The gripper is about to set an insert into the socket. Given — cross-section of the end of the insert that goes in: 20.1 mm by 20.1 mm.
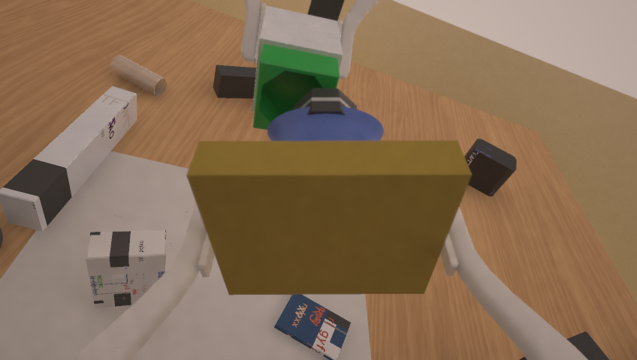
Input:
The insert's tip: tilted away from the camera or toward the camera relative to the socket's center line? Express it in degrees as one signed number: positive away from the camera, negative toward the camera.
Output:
-1.4
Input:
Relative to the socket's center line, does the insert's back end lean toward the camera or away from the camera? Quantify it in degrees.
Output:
away, 1.4°
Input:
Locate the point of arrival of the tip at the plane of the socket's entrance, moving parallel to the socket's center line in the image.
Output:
[324, 109]
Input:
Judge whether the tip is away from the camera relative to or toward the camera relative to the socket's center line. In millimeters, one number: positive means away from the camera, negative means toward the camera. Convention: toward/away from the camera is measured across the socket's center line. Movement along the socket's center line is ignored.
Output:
2.1
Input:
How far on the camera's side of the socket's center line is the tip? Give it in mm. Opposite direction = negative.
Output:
-2.1
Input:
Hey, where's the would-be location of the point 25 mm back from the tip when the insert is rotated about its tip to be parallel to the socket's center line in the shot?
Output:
[328, 158]
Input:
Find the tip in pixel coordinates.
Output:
[325, 111]
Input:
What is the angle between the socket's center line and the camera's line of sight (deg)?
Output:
31.4°
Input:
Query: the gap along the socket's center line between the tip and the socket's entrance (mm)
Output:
1.2 mm
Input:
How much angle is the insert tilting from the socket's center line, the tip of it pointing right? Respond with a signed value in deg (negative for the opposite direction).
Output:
1.3
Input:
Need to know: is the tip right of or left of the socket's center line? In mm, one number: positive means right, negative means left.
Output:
10.3
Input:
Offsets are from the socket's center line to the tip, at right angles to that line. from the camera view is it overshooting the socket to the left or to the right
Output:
to the right
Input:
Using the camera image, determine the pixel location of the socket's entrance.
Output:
[294, 103]
